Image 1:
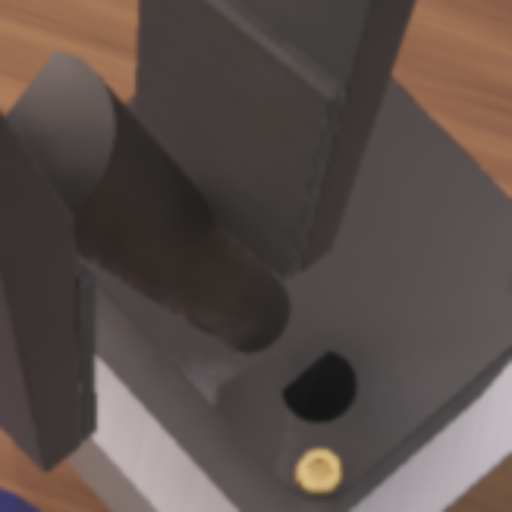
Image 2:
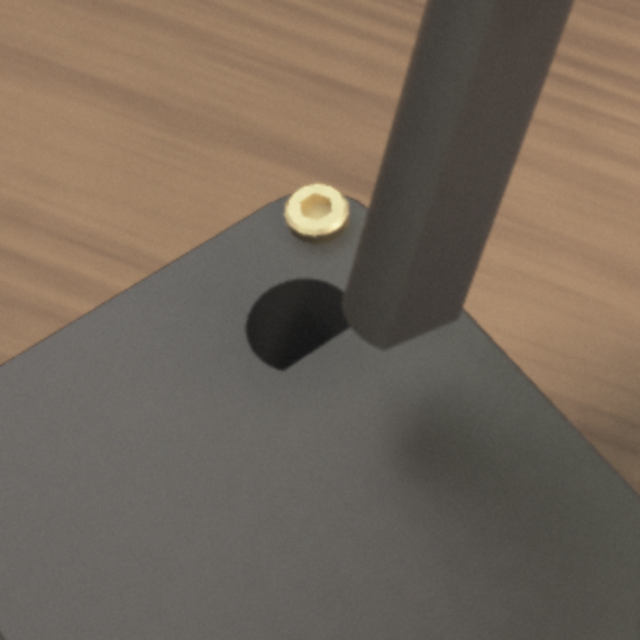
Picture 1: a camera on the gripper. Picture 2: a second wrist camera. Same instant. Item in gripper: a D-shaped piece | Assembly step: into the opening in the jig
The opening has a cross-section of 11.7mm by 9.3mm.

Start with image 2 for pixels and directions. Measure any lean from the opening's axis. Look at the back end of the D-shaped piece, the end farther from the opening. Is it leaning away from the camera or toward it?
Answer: Away

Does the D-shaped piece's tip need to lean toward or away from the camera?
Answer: It needs to lean away from the camera.

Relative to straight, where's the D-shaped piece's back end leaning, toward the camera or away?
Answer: It's leaning away from the camera.

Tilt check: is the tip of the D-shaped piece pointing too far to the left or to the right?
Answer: left

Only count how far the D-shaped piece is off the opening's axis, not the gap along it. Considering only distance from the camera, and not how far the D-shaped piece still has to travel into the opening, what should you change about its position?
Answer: Move it farther from the camera

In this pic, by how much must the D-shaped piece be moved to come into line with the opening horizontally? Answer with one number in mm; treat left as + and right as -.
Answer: +9.9 mm

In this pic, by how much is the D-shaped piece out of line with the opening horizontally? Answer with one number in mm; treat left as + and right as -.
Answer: -9.9 mm

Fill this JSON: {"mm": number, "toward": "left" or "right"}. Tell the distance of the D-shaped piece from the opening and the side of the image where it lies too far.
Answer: {"mm": 9.9, "toward": "right"}
